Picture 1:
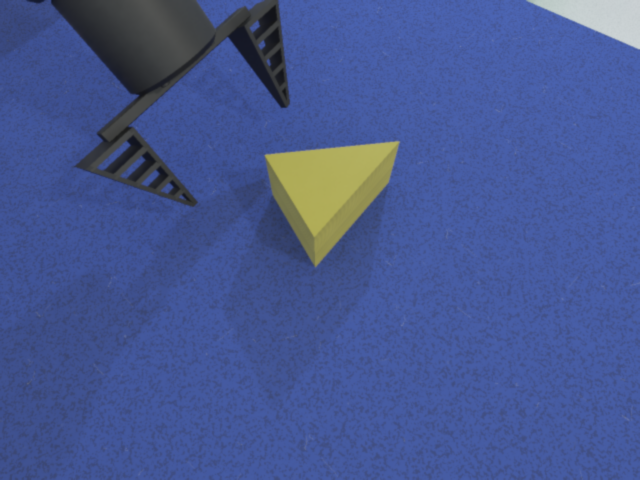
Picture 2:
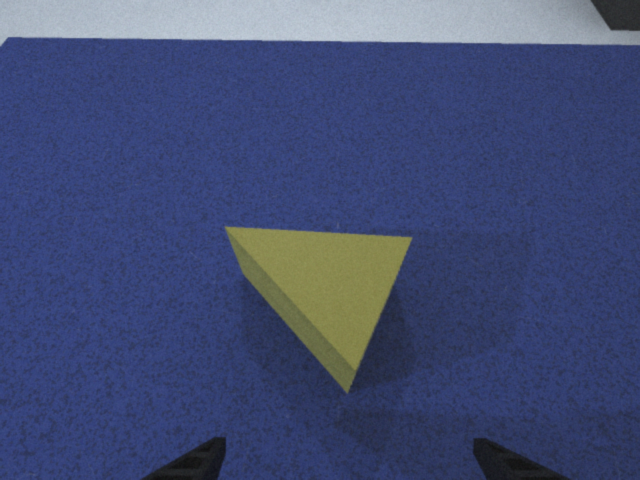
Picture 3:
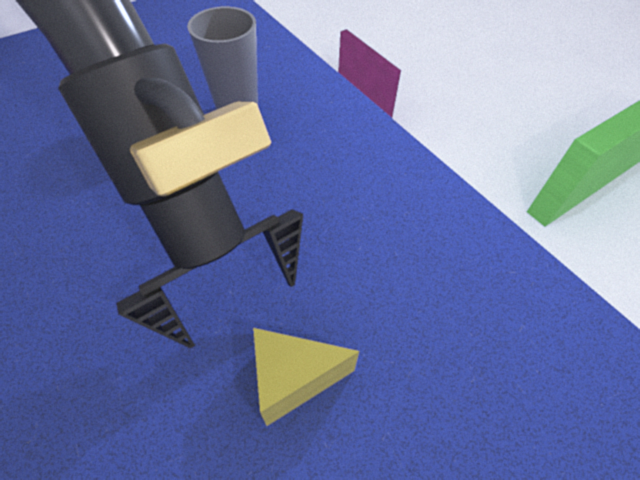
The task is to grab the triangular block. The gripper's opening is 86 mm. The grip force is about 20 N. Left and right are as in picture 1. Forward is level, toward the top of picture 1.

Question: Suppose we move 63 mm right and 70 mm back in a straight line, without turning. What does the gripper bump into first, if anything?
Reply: The triangular block
